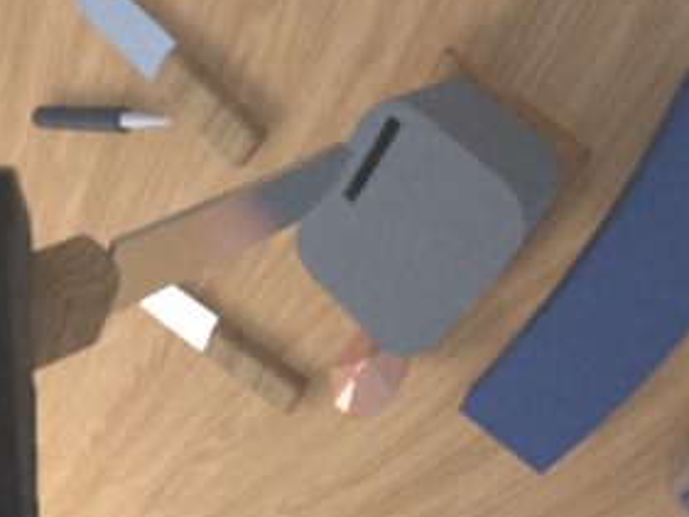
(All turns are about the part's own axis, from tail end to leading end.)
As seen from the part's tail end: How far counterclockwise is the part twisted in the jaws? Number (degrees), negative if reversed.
-26
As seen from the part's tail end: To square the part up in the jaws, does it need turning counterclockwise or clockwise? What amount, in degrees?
26° counterclockwise
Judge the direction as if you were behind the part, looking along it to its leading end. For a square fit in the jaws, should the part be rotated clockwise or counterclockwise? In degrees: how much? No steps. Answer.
26° counterclockwise
